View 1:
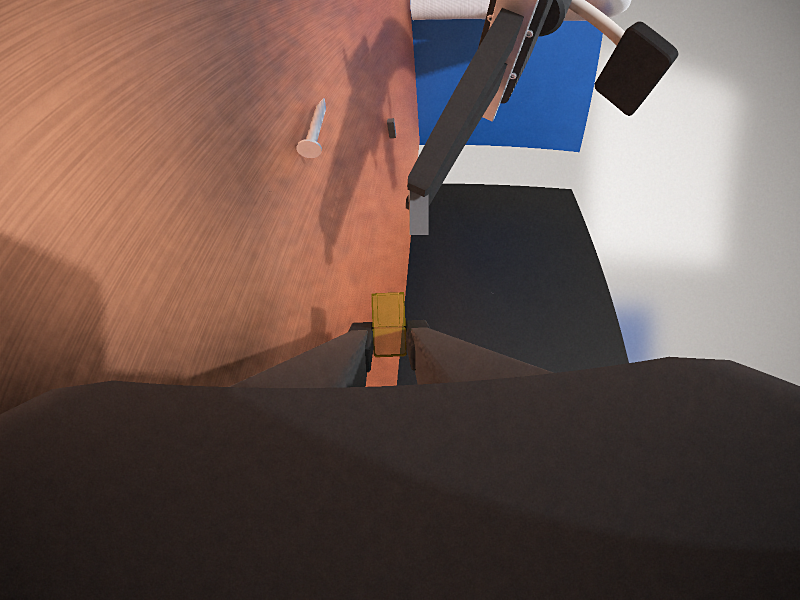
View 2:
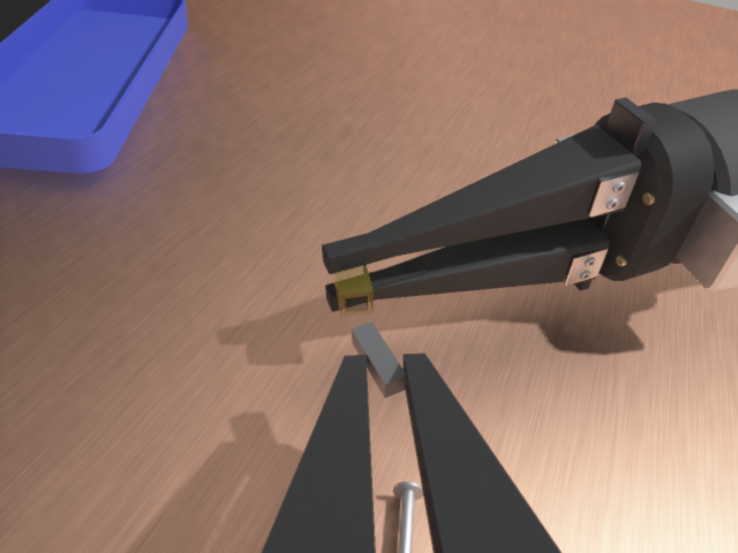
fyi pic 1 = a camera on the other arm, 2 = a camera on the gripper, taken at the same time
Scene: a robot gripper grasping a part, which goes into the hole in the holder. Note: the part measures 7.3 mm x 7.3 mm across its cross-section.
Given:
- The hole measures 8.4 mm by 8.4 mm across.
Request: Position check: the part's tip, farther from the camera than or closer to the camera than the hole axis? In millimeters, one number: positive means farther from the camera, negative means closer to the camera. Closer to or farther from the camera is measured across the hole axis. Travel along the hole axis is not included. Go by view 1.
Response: 2.4
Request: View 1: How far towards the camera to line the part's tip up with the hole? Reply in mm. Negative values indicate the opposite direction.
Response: 2.4
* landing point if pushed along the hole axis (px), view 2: (351, 280)
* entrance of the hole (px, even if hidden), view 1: (387, 294)
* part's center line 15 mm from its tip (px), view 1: (418, 197)
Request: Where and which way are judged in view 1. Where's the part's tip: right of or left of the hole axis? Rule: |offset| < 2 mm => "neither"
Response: right
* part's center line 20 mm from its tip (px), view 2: (390, 377)
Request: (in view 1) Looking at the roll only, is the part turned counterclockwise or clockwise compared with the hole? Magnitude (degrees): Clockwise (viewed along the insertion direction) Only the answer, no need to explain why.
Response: 0 deg
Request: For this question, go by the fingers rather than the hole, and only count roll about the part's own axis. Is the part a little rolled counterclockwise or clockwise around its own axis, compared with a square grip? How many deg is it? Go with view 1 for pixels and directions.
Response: counterclockwise, 1 deg
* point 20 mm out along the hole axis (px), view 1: (385, 243)
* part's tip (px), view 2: (361, 332)
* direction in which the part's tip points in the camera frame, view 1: [0.00, 0.98, 0.22]
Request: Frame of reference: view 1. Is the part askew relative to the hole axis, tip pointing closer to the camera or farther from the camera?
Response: farther
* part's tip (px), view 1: (418, 234)
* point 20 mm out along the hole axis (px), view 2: (365, 347)
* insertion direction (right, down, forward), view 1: [0.04, 1.00, -0.06]
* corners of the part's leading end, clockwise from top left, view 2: (351, 329), (371, 321), (372, 335), (352, 343)
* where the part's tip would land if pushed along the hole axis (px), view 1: (421, 293)
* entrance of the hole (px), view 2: (356, 304)
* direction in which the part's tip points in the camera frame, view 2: [-0.43, -0.64, 0.64]
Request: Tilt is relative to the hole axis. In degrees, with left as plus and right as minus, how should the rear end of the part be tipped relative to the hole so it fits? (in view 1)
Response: +2°
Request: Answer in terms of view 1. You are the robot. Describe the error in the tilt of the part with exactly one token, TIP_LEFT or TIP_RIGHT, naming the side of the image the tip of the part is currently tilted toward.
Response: TIP_LEFT
